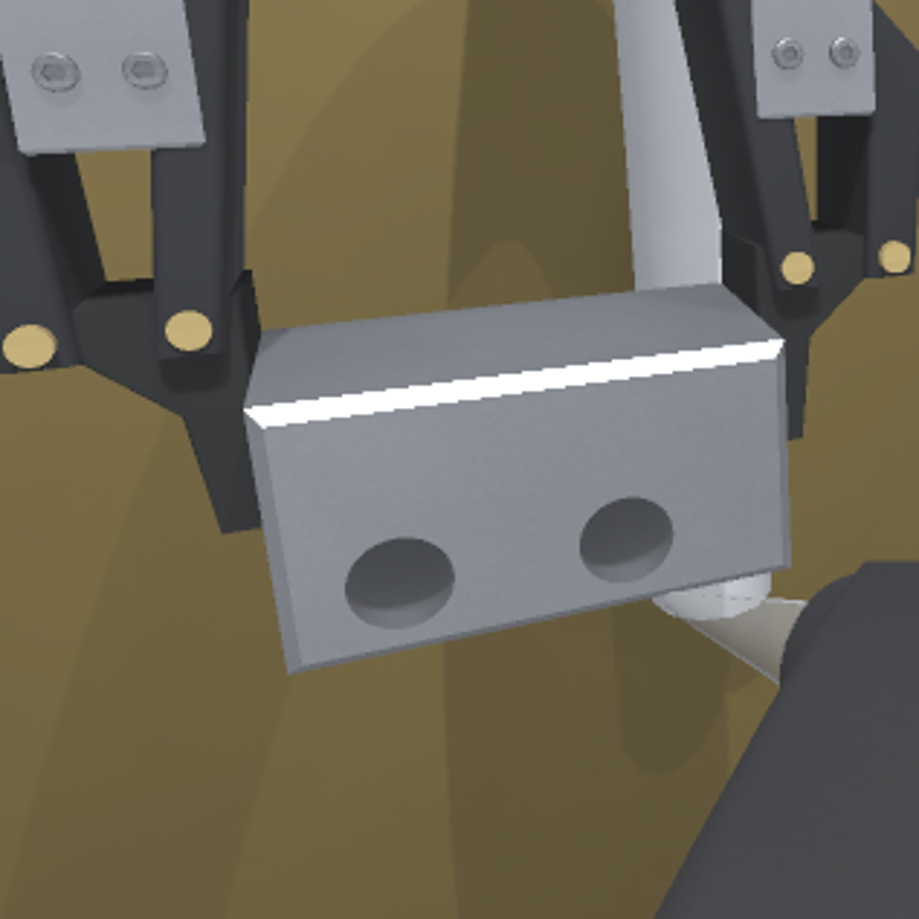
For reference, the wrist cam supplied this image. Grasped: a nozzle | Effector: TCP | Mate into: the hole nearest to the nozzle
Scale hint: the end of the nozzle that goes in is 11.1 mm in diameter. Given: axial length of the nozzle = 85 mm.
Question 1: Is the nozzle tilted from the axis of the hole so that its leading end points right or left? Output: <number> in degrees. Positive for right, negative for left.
-23

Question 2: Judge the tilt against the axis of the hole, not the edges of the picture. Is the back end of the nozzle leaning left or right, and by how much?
Right, 23°

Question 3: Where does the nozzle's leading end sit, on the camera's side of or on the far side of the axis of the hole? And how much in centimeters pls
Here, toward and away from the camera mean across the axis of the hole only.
Far side, 0.2 cm

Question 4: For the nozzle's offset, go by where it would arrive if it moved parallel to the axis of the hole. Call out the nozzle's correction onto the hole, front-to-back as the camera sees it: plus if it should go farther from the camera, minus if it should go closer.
-2 mm

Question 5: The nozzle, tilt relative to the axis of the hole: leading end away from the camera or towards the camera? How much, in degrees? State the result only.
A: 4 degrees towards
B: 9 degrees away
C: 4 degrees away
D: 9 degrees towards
C

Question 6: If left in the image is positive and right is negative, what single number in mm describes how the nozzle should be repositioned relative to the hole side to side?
+2 mm
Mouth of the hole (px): [627, 540]
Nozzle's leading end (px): [671, 600]
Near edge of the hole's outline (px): [609, 503]
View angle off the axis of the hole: 28 degrees
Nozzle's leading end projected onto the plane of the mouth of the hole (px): [646, 548]
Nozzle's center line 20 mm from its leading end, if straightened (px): [715, 688]
